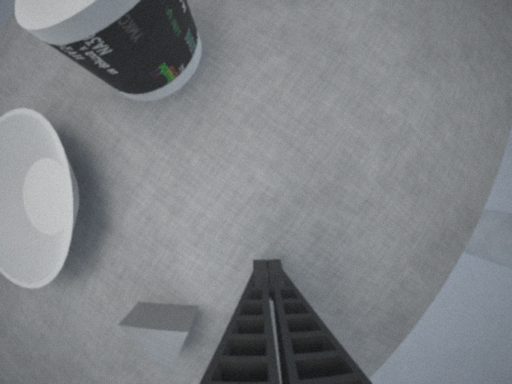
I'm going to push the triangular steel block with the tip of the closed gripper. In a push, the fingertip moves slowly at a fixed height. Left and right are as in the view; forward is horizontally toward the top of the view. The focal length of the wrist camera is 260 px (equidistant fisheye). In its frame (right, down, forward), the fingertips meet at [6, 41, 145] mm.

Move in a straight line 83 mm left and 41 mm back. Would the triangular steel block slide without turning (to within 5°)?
No.

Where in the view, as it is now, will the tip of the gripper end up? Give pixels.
[138, 318]

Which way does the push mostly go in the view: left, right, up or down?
left

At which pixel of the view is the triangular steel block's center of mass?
[164, 331]

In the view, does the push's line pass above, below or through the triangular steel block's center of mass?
Above it
